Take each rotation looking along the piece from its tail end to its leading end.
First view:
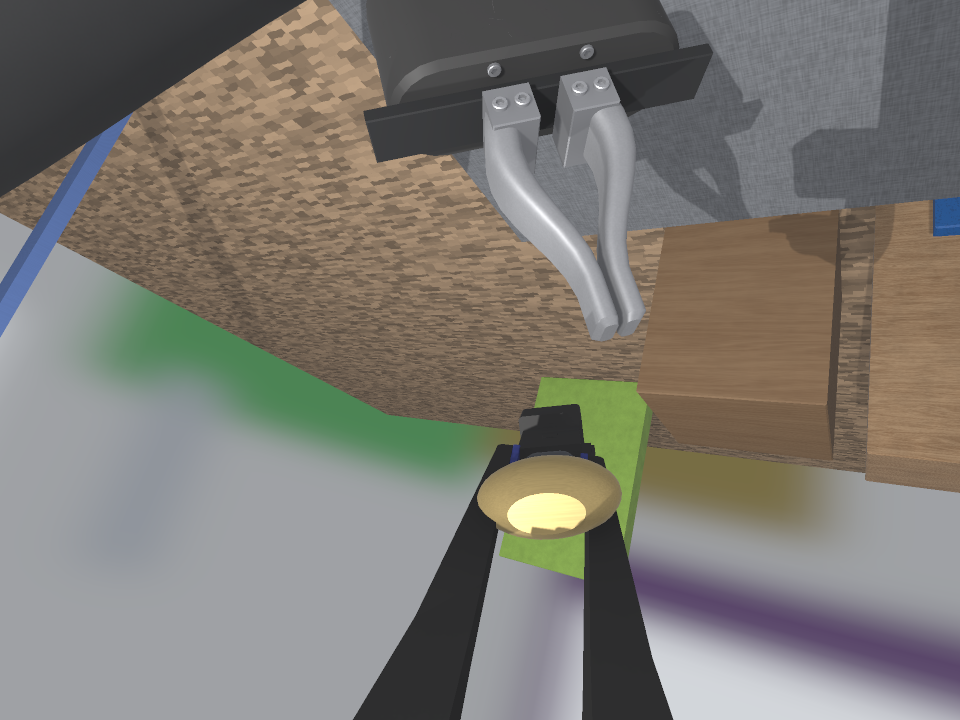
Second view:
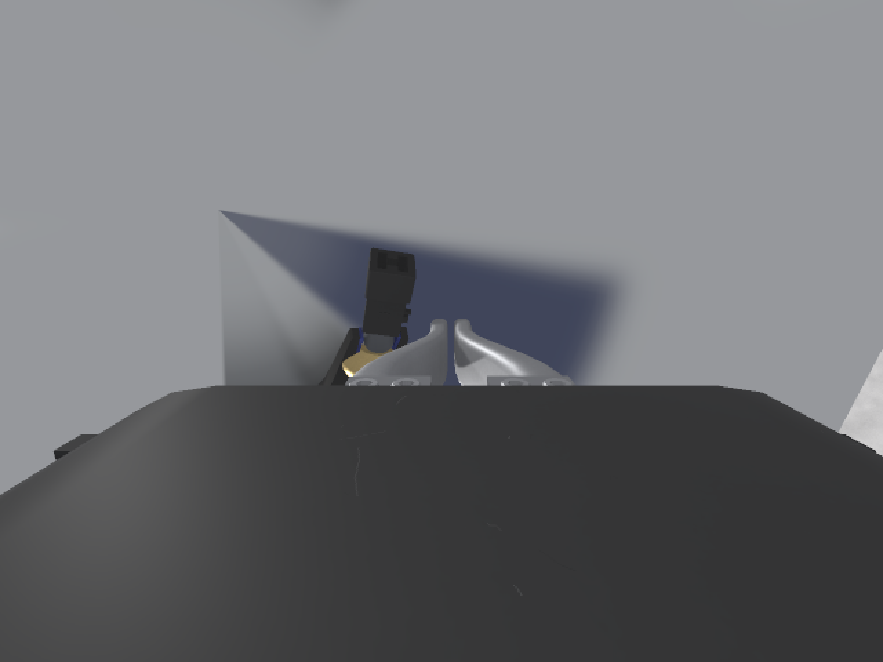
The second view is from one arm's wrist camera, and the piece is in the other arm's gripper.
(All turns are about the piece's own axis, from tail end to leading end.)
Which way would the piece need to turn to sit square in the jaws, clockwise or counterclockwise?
Clockwise
